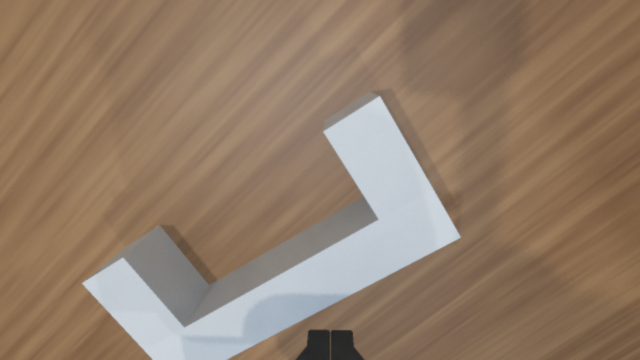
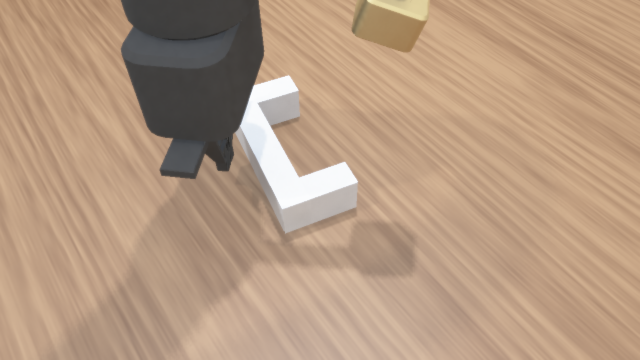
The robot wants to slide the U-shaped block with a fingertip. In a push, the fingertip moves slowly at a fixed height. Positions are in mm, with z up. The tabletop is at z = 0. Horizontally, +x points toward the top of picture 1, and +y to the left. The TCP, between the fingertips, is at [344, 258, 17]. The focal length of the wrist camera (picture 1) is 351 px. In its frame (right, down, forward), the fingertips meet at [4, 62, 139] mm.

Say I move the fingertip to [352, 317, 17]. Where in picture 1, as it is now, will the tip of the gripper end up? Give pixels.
[180, 317]

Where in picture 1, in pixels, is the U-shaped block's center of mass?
[281, 257]

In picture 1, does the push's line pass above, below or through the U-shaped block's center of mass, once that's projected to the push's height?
Below it

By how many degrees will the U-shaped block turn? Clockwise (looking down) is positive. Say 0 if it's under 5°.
17

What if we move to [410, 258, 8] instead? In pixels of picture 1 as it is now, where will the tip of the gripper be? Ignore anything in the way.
[331, 169]
